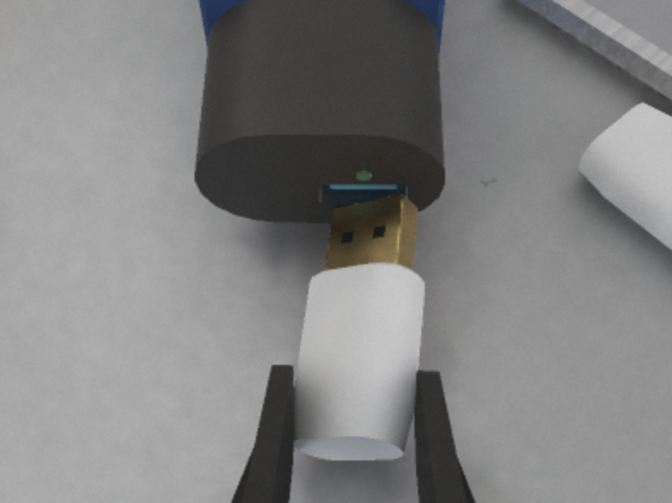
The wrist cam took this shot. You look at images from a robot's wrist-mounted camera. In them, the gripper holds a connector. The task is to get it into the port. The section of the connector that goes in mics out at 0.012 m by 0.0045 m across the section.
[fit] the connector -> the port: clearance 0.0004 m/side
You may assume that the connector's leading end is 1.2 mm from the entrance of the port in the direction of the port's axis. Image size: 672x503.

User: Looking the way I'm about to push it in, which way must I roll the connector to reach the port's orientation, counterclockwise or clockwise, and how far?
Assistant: Clockwise, 32°.

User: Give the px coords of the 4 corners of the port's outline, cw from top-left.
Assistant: (319, 184), (408, 185), (406, 204), (320, 203)

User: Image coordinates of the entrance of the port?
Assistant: (363, 194)

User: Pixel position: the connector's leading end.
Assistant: (375, 208)

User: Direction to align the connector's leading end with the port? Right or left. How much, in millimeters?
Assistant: Left, 2 mm

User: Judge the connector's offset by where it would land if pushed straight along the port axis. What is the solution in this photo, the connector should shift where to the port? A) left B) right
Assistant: A

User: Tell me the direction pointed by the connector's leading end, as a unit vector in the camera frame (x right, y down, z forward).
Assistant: [0.20, -0.84, 0.51]

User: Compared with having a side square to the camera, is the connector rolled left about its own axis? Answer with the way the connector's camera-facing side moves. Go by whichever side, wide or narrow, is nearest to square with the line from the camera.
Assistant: Yes

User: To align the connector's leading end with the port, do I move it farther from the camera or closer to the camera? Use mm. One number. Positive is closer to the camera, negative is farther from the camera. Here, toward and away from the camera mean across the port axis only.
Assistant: 2

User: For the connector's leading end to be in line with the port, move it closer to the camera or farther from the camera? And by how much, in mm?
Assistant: Closer, 2 mm

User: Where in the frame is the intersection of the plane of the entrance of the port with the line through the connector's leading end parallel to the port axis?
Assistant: (375, 201)

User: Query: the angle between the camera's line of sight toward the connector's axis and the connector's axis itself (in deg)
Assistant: 60°

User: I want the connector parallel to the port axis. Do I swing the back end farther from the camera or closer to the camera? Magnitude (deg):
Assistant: Closer, 1°

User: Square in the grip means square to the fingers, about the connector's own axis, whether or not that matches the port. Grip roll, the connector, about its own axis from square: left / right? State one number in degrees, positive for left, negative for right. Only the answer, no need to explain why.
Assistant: 32

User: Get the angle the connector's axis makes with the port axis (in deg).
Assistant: 6°
